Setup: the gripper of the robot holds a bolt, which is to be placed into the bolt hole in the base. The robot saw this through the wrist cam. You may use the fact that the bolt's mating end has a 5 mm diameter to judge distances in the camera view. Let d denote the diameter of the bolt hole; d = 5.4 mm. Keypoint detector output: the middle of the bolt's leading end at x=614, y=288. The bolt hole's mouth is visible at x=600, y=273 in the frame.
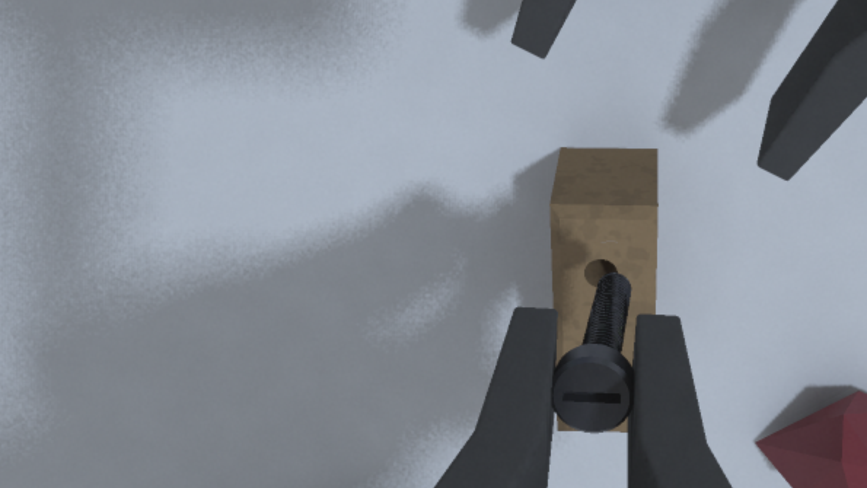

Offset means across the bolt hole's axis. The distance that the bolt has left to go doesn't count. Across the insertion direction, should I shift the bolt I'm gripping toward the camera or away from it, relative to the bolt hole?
I should shift it away from the camera.
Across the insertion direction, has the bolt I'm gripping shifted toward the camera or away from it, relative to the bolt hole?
It has shifted toward the camera.
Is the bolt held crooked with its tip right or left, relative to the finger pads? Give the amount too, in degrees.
4° right
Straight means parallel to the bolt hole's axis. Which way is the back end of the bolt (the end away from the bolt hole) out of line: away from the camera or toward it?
Toward it
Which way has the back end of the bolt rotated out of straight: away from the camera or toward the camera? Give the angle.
Toward the camera, 10°
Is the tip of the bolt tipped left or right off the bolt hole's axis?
Right
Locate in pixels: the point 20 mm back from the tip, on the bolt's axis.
x=601, y=349
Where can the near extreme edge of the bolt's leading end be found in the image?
x=615, y=272
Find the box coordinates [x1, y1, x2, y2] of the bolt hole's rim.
[584, 259, 617, 287]
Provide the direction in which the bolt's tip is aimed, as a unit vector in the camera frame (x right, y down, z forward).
[0.08, -0.31, 0.95]
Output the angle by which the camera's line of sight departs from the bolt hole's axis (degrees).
32
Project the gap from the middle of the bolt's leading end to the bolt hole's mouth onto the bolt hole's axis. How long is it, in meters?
0.0173 m
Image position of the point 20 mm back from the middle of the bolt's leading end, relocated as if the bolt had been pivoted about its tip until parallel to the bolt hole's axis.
x=608, y=374
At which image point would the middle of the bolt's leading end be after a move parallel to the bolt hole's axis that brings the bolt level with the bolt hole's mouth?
x=618, y=228
